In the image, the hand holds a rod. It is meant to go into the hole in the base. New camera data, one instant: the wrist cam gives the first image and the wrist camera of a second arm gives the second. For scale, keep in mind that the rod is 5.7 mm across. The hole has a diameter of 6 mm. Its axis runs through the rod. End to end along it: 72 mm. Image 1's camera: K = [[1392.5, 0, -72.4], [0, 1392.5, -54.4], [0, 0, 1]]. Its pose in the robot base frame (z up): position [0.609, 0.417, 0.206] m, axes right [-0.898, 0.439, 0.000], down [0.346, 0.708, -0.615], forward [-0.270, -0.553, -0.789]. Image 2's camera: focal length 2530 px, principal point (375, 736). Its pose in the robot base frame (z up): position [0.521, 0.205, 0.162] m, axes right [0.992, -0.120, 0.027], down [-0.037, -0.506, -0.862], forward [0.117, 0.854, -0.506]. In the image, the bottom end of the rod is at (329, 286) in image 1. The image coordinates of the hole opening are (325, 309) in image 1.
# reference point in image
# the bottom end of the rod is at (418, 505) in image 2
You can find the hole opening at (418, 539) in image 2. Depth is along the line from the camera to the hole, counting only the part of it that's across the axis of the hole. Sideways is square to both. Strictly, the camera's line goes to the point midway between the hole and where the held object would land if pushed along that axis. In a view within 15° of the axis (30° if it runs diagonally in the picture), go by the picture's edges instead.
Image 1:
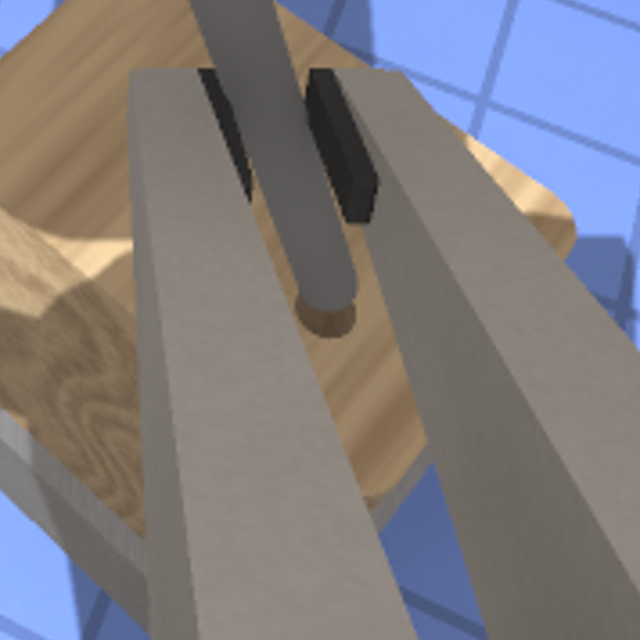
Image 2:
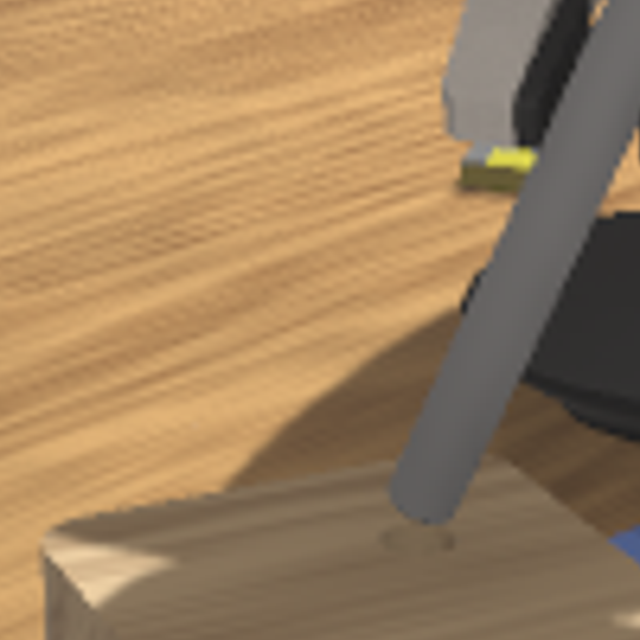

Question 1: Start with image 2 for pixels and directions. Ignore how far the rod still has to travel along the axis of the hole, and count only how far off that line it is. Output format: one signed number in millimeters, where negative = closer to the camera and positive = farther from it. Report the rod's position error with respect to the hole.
-1.0
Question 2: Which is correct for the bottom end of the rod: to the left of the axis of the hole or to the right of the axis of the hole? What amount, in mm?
0.0 mm
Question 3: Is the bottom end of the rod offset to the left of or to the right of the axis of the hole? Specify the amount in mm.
0.0 mm
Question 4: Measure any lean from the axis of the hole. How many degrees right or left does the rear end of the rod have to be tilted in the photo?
19° left.
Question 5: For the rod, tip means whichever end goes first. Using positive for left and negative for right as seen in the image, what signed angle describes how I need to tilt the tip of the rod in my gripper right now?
-19°
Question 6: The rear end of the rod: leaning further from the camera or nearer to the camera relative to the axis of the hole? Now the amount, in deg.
Nearer, 8°
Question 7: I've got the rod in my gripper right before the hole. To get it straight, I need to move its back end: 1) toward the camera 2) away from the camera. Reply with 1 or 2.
2
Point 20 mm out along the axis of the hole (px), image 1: (376, 217)
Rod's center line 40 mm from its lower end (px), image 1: (254, 69)
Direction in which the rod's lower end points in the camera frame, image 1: [0.35, 0.60, 0.72]
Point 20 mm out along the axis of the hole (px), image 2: (427, 298)
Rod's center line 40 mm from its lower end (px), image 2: (628, 50)
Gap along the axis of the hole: 3.4 mm
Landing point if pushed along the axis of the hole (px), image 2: (417, 544)
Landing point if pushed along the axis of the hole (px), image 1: (321, 300)
